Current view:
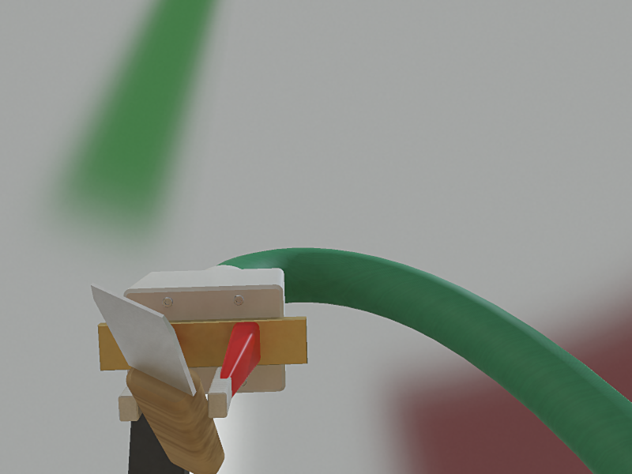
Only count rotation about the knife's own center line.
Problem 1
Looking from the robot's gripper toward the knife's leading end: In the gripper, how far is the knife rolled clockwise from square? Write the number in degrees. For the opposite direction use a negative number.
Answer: -28

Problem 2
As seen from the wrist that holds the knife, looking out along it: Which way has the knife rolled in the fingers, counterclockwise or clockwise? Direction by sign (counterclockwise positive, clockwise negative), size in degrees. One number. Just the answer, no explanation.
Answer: 28

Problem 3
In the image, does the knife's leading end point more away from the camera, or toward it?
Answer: toward
